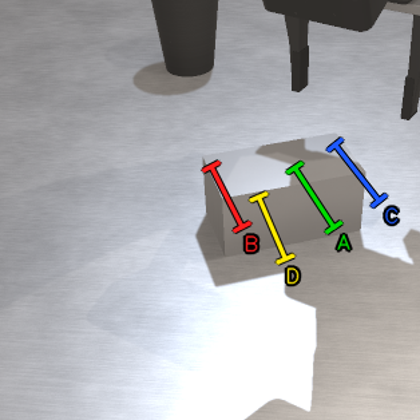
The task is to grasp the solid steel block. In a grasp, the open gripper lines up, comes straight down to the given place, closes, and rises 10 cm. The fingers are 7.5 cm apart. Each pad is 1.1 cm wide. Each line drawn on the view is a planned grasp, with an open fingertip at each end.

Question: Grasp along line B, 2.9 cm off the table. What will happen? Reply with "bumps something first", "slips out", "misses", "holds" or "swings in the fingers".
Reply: swings in the fingers
